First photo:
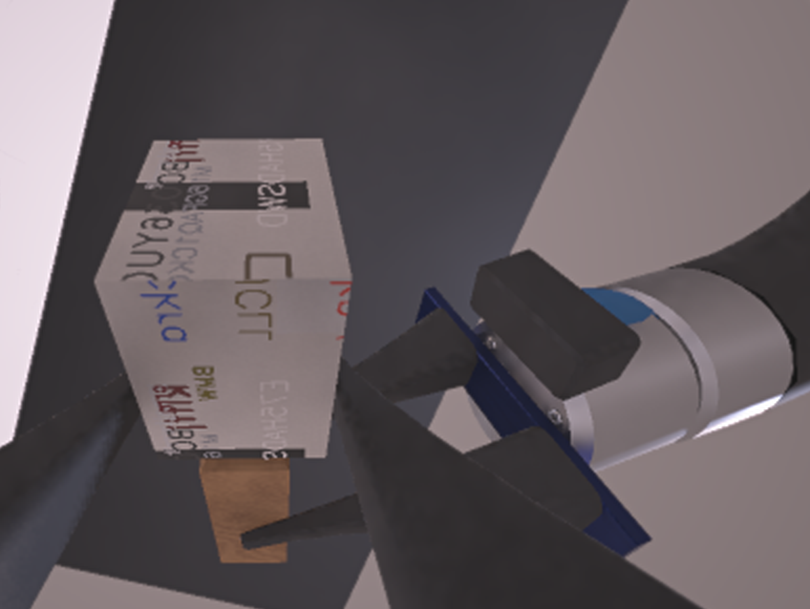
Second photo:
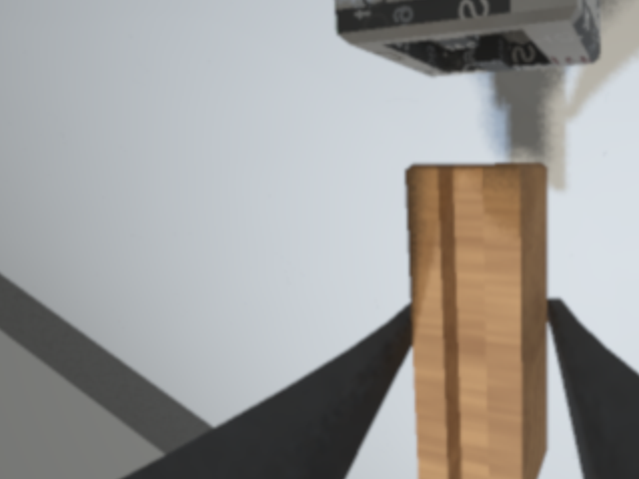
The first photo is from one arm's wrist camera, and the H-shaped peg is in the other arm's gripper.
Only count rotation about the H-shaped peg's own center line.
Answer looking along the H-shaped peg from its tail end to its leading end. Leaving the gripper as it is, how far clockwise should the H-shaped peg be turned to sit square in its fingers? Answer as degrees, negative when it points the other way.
17
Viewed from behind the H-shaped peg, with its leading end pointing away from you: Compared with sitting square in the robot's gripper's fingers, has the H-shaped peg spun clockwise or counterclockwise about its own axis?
Counterclockwise
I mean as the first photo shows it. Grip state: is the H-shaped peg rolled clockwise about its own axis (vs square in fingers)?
Yes
